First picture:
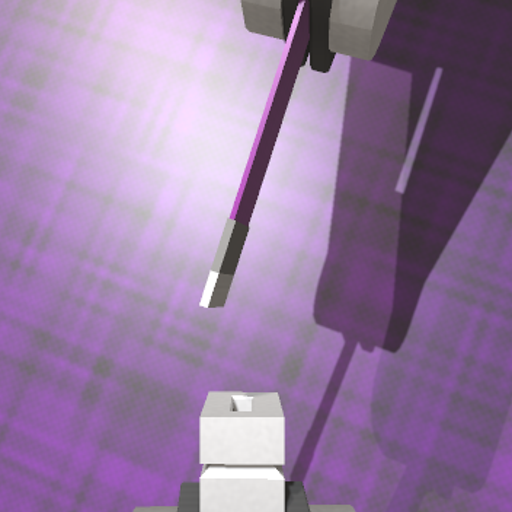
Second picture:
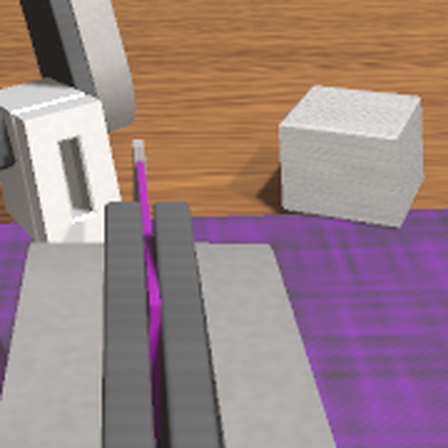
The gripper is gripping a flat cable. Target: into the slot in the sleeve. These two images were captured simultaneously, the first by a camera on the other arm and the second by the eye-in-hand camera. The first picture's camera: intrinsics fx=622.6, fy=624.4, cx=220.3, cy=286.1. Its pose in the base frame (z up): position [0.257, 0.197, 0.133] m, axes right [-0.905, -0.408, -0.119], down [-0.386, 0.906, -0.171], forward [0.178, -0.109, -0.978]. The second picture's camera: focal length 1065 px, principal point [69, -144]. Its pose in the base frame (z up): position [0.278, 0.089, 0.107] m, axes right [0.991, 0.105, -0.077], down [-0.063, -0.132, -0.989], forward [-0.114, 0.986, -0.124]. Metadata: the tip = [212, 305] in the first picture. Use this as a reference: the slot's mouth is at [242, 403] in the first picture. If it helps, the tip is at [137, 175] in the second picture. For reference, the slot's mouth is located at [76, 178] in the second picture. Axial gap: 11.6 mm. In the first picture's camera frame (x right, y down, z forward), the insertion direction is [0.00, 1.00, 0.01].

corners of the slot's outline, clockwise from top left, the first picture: [234, 396], [251, 396], [252, 410], [232, 410]
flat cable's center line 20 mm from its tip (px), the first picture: [266, 138]
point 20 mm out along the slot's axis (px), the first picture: [242, 233]
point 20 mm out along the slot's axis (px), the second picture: [138, 223]
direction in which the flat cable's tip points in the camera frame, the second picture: [0.04, 0.07, 1.00]
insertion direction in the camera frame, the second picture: [-0.28, 0.08, 0.96]
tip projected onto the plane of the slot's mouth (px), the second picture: [102, 153]
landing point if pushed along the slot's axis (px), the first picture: [212, 406]
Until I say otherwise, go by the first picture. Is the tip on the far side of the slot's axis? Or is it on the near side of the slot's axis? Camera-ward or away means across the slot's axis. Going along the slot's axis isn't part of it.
near side
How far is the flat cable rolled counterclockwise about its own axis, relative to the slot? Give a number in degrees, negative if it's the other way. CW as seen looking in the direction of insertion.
-12.4
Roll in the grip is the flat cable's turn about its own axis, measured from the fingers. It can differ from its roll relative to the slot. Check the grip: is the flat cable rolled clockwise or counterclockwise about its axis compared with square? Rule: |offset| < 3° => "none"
none
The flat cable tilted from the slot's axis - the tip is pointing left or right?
left
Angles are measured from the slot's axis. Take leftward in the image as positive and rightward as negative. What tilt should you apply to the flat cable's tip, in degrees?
-18.2°
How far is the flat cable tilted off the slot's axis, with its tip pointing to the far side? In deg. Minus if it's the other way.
+3.6
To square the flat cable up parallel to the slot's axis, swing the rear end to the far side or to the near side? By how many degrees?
3.6° to the far side
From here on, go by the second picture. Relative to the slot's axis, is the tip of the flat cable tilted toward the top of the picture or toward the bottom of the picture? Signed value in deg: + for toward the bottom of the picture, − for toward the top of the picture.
-1.0
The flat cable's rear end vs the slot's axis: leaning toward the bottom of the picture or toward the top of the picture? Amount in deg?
1.0° down
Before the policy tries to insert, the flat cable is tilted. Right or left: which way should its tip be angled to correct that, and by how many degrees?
Left, 18.6 degrees
